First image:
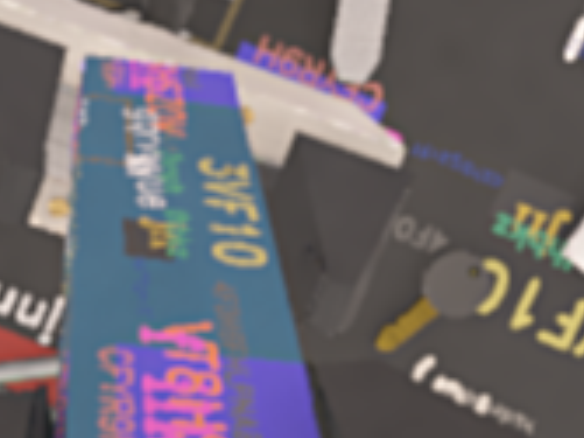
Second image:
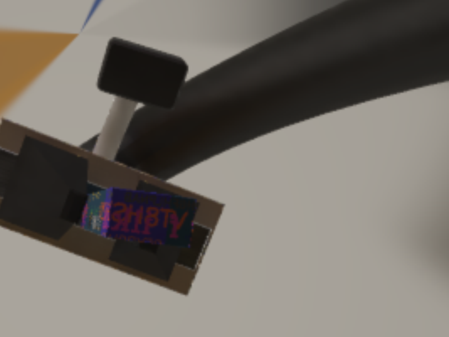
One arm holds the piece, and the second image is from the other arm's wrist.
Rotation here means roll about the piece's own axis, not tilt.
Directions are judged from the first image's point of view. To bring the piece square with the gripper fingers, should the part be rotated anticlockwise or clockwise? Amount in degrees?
anticlockwise, 13.1 deg
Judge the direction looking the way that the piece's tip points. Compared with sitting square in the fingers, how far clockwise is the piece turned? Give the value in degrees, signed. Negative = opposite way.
13.1
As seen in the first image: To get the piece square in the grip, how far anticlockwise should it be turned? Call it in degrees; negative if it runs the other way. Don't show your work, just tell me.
13.1
